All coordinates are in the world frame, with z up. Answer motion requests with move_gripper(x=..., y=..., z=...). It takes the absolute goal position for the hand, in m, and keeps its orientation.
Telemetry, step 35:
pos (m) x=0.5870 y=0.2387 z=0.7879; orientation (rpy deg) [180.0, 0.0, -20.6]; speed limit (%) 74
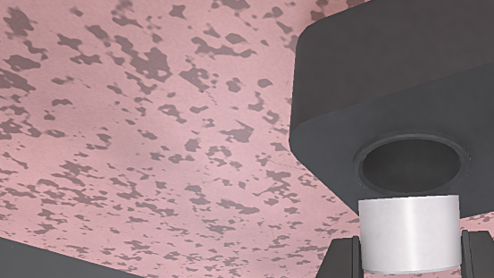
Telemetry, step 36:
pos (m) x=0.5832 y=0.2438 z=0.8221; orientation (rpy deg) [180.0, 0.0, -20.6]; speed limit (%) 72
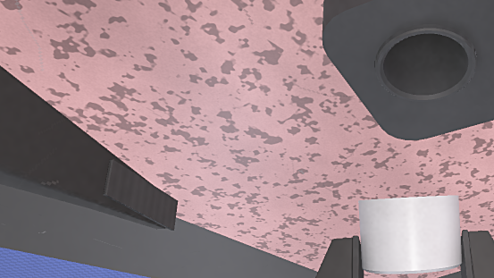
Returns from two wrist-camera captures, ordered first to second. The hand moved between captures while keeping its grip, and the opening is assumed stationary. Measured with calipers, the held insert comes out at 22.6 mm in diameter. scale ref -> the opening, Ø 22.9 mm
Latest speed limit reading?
72%
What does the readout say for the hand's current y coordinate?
0.2438
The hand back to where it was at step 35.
move_gripper(x=0.5870, y=0.2387, z=0.7879)
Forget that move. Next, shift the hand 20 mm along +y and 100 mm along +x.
move_gripper(x=0.6832, y=0.2638, z=0.8221)
